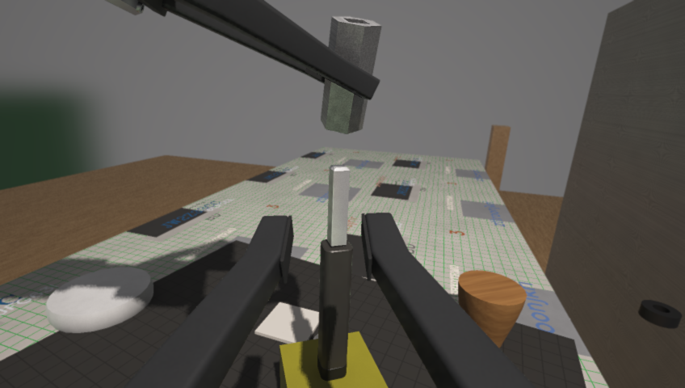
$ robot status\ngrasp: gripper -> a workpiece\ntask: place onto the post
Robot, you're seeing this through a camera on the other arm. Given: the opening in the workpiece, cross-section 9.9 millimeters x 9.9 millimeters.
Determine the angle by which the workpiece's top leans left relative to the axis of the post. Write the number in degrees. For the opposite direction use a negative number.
-5.8
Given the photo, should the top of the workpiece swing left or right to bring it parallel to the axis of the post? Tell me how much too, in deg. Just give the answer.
left, 5.8°
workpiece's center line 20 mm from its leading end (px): (346, 87)
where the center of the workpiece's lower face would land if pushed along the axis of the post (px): (339, 166)
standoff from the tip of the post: 22.3 mm
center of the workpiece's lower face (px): (341, 124)
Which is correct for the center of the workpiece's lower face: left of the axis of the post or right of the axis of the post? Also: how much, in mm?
0.0 mm
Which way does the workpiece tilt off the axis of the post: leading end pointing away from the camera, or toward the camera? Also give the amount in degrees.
away, 18.3°
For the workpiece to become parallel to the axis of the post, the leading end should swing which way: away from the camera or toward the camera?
toward
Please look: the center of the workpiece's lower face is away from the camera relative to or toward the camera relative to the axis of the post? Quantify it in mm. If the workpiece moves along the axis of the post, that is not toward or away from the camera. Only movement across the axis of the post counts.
Can't tell exactly from this view: somewhere between 6.0 mm toward and 5.0 mm away. I'd look again from closer, or from another side.
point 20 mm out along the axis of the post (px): (341, 129)
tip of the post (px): (339, 166)
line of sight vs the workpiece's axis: 66.6°
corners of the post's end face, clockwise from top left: (330, 164), (344, 164), (348, 167), (334, 168)
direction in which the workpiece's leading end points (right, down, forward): [-0.13, 0.81, 0.57]
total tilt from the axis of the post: 19.1°
